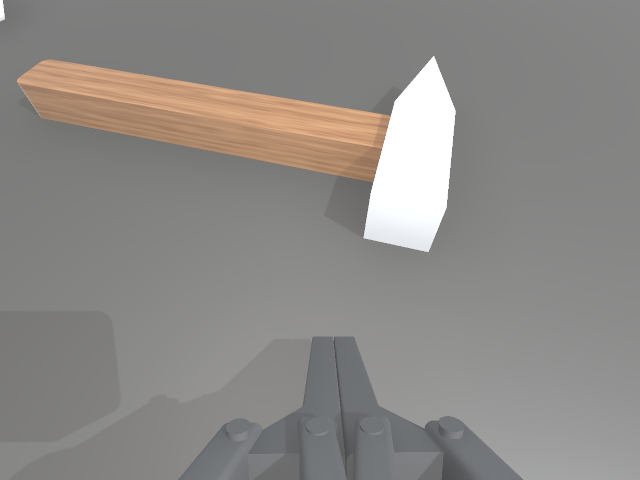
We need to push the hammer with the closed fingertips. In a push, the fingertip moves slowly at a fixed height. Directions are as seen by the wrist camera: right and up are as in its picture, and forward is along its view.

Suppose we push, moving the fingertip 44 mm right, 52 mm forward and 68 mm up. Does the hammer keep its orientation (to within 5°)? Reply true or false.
false

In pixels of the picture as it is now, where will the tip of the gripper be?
[428, 178]

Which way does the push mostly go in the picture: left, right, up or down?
up
